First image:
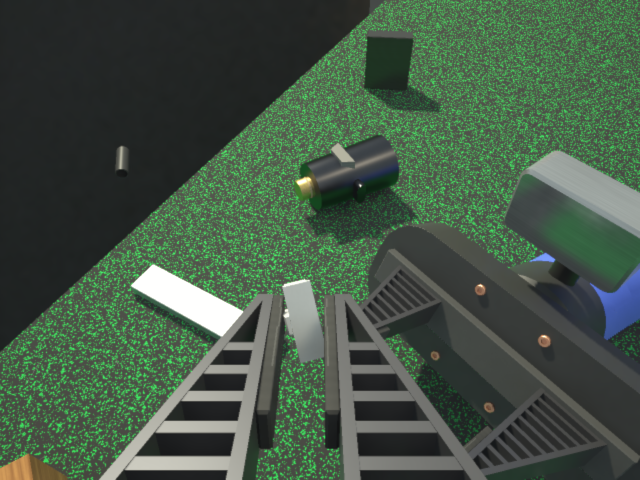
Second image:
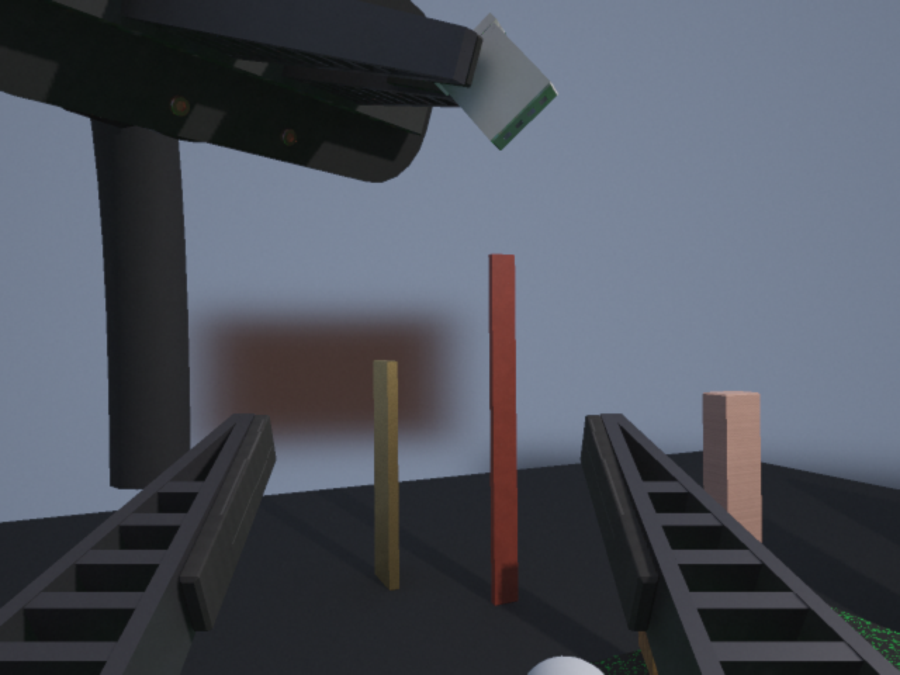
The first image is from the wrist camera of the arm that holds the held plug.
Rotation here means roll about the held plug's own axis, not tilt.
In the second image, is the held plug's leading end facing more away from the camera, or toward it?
toward
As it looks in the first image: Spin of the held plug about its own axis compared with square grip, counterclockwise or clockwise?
counterclockwise
